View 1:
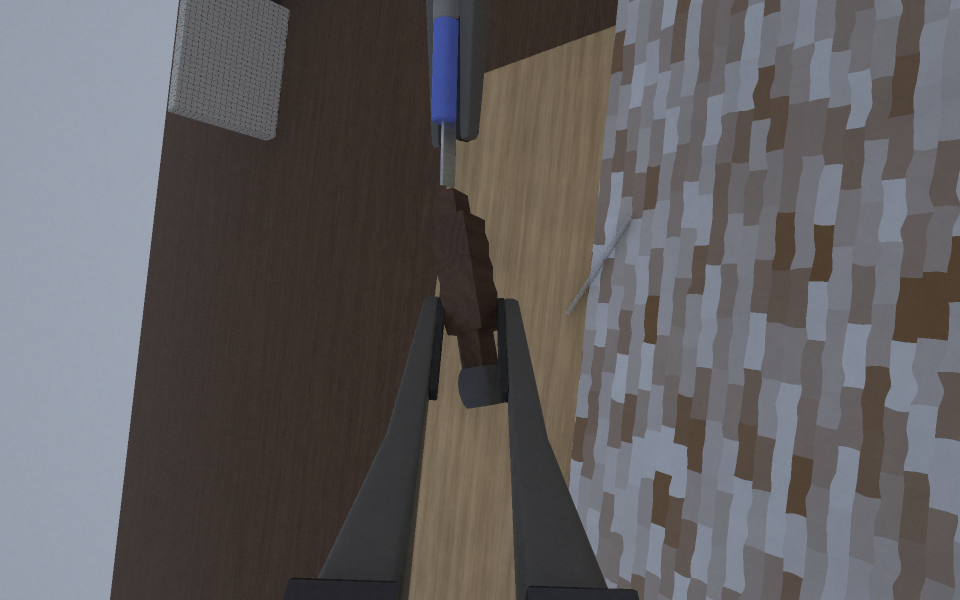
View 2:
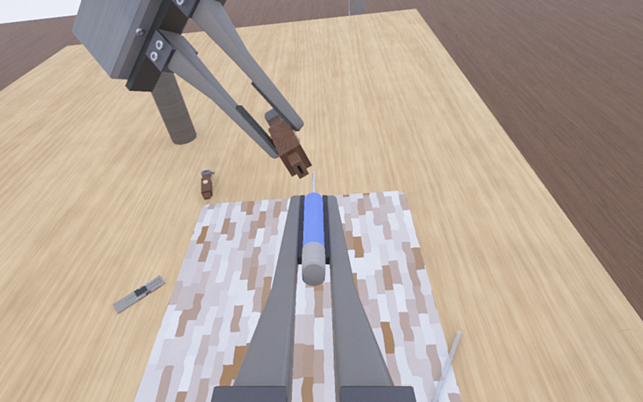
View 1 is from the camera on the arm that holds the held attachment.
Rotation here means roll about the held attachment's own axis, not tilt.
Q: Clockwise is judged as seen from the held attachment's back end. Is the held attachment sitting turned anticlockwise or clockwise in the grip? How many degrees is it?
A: anticlockwise, 29°
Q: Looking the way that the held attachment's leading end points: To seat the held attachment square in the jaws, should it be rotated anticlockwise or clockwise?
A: clockwise
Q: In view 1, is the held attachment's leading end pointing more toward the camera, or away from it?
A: away
